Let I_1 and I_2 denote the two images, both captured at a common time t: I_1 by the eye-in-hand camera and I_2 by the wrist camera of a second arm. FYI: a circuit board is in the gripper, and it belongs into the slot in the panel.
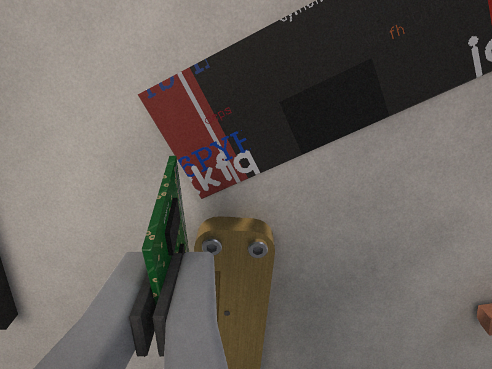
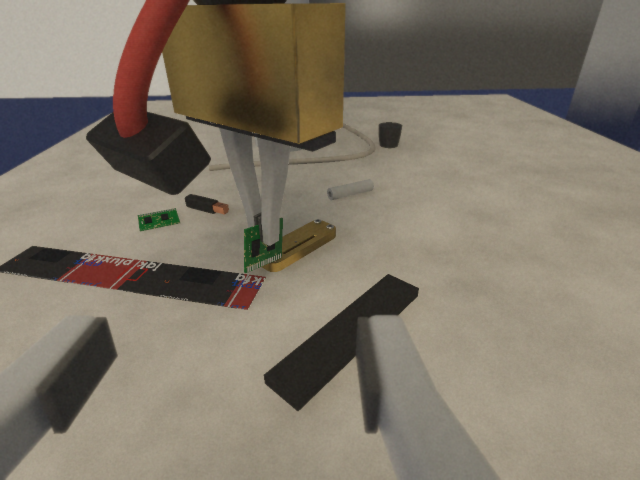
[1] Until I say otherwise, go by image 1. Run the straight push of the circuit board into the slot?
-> Not yet. Tilt the circuit board's rear end 4 deg left and 9 deg to the near side, pivoting on its leading end. Roll it 4 deg clockwise, as seen from its rear end. Shift the circuit board 15.2 mm right and 41.5 mm to the far side. Then slide it straight in.
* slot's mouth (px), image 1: (214, 312)
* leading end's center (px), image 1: (180, 210)
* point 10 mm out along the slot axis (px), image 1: (211, 336)
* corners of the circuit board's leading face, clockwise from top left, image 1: (169, 155), (176, 155), (189, 254), (184, 254)
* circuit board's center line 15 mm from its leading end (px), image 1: (172, 252)
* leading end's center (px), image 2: (263, 265)
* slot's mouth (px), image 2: (299, 244)
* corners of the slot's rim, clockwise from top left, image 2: (282, 252), (313, 234), (315, 235), (284, 253)
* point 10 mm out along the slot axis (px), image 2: (299, 232)
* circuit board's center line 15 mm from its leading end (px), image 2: (264, 244)
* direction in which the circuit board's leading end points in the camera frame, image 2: [-0.07, 0.92, 0.39]
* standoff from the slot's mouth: 7.4 mm
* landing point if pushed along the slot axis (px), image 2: (264, 273)
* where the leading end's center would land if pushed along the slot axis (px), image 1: (185, 197)
